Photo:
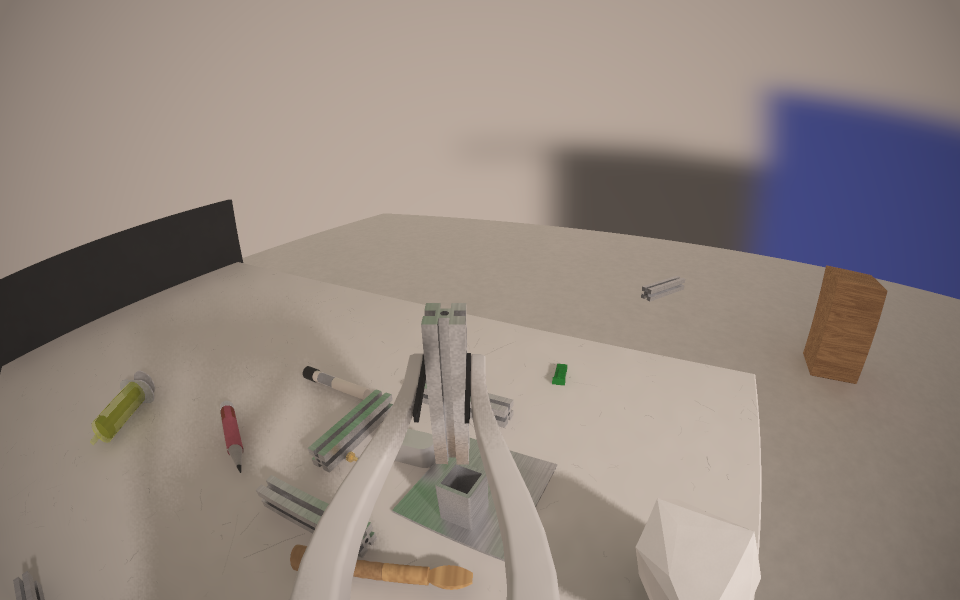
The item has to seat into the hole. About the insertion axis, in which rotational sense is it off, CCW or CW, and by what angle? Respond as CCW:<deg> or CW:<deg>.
CCW:27.8

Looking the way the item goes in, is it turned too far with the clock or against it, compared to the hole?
Against it

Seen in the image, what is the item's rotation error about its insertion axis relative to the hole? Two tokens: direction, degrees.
anticlockwise 27.8

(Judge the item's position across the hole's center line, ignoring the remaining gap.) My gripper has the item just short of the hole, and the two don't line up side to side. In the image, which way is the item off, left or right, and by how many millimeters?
Left, 3 mm

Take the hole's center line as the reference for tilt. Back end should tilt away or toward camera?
away

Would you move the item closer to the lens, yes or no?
No
